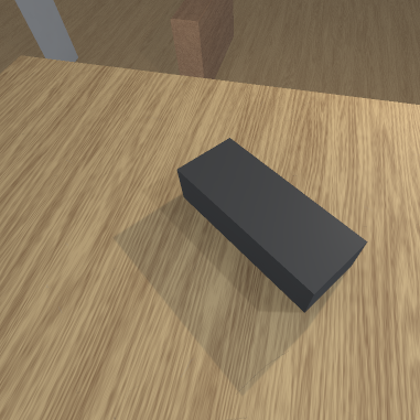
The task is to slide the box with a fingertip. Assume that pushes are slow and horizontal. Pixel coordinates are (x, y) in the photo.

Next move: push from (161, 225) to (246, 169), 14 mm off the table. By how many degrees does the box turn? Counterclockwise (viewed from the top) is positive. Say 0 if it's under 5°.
-40
